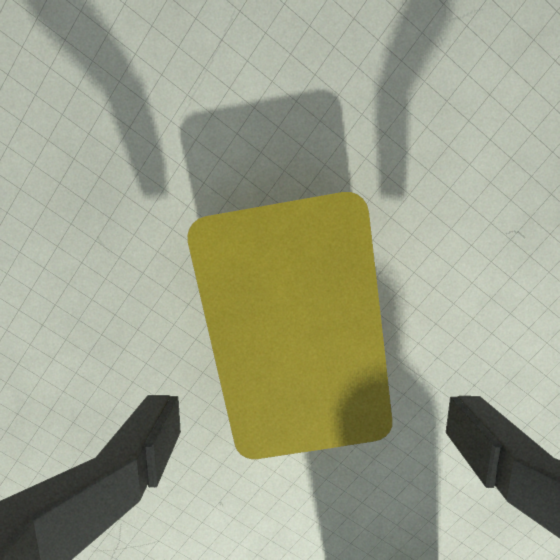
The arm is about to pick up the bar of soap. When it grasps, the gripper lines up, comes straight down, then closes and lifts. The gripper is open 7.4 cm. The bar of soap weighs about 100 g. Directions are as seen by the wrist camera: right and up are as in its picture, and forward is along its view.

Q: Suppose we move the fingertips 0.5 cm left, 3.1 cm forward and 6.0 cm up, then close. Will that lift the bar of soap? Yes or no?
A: Yes

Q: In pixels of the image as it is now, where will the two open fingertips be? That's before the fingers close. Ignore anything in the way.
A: (191, 216) and (392, 217)

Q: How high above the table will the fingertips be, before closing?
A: 0.6 cm

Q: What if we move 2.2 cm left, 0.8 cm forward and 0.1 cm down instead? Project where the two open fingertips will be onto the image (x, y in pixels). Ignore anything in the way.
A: (116, 406) and (361, 406)
